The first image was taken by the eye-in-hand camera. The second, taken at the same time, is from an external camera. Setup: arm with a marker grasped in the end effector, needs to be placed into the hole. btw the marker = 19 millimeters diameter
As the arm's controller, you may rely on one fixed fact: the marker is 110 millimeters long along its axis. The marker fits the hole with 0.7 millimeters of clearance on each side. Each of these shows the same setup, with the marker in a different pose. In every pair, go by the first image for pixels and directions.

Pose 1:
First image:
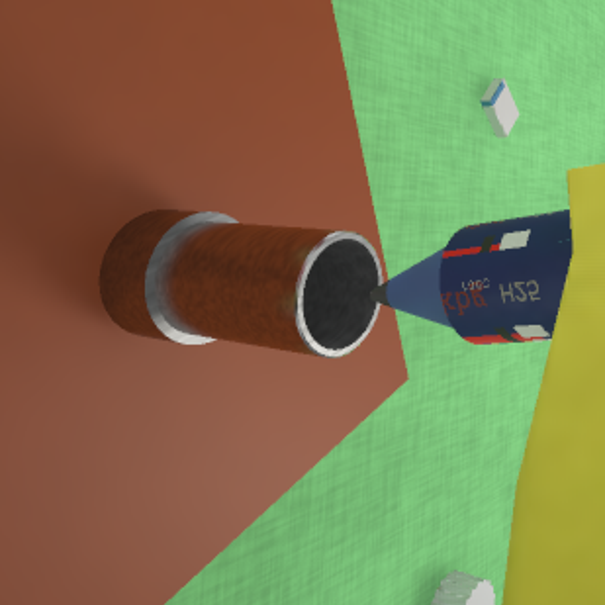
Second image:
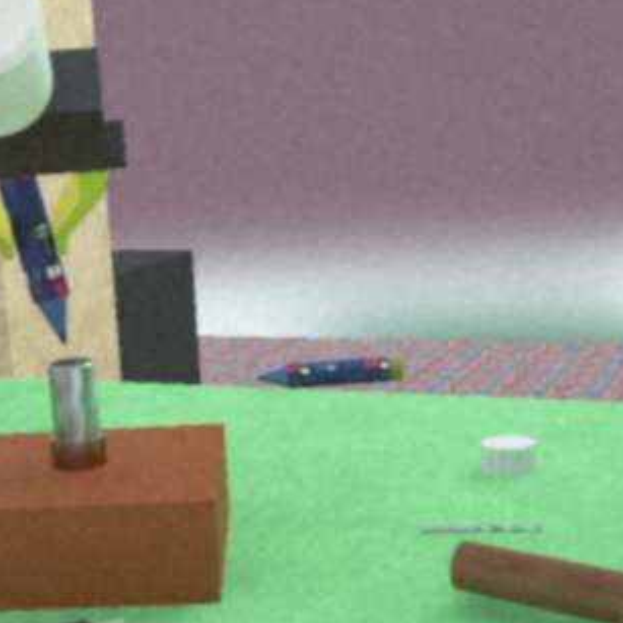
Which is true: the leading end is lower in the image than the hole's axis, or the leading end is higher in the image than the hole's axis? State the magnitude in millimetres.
higher, 0.3 mm
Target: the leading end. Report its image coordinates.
(373, 295)

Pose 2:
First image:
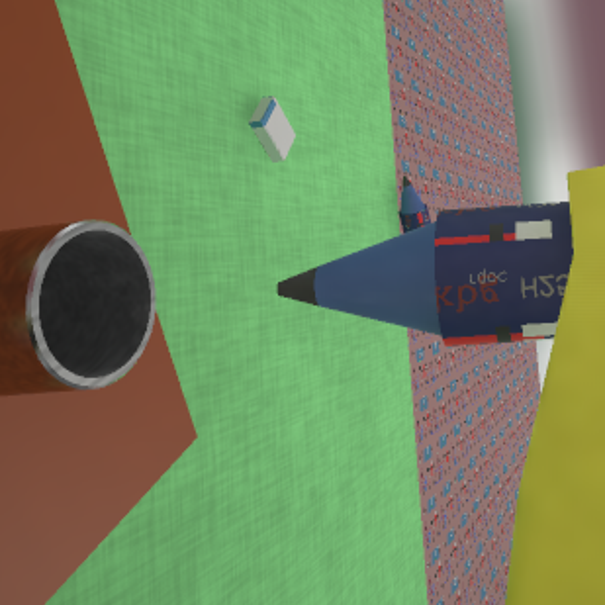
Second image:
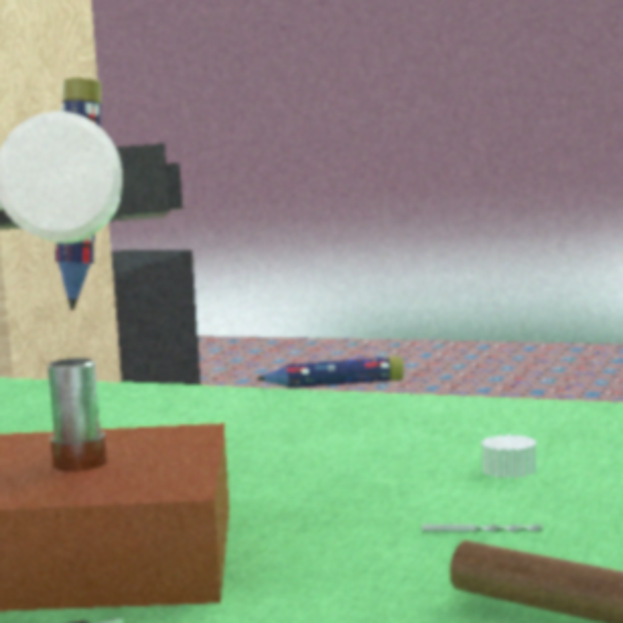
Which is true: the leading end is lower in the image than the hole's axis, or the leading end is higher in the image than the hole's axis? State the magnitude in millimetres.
lower, 0.5 mm
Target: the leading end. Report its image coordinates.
(279, 288)

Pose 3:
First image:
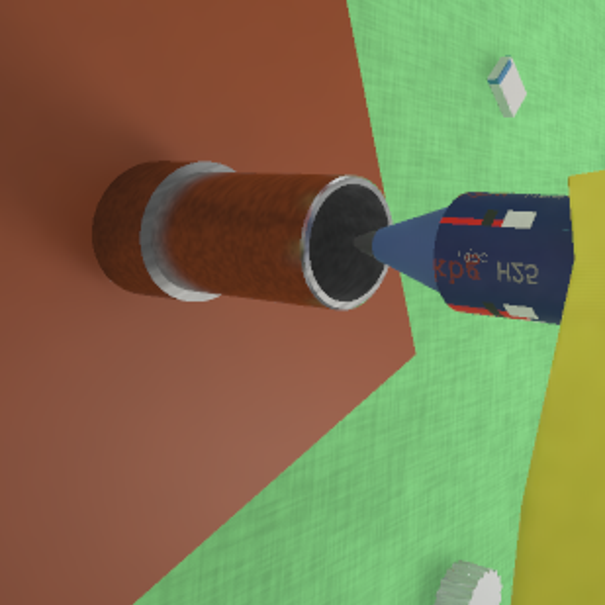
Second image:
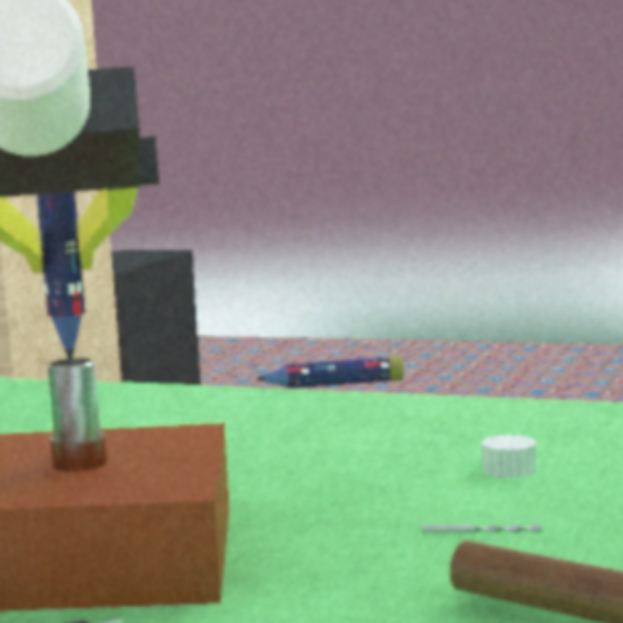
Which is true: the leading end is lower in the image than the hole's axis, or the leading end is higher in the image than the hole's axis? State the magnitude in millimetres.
higher, 0.1 mm
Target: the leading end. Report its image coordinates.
(357, 242)

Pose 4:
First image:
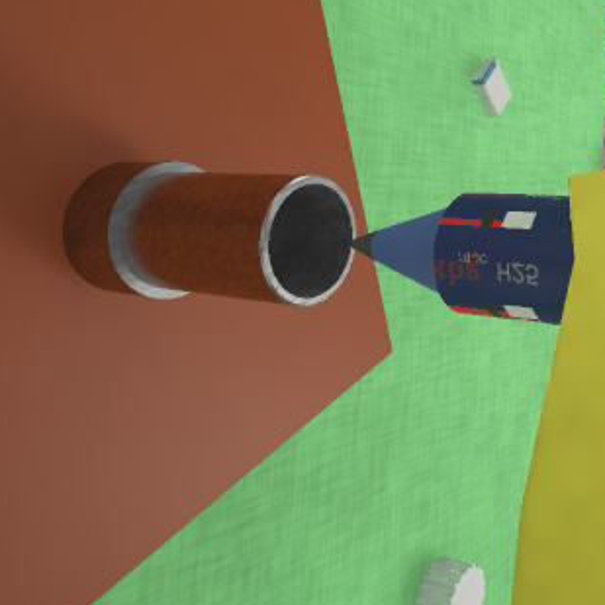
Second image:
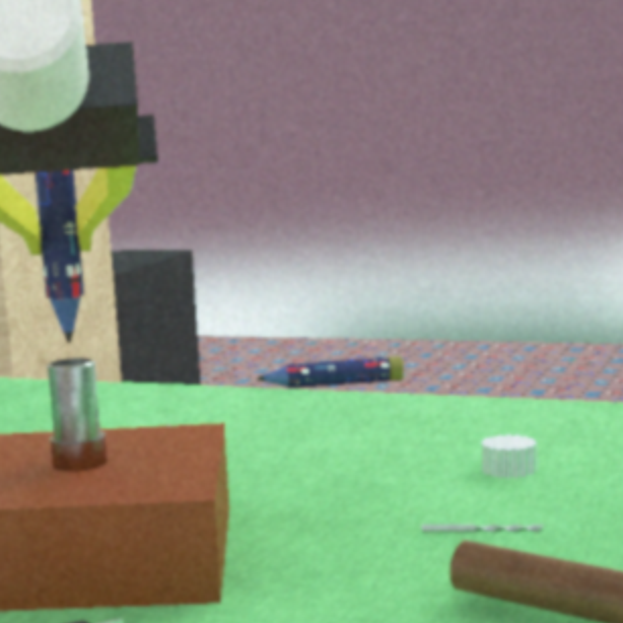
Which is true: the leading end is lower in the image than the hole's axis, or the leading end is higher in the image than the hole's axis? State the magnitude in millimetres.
0.0 mm
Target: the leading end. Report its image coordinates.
(355, 243)
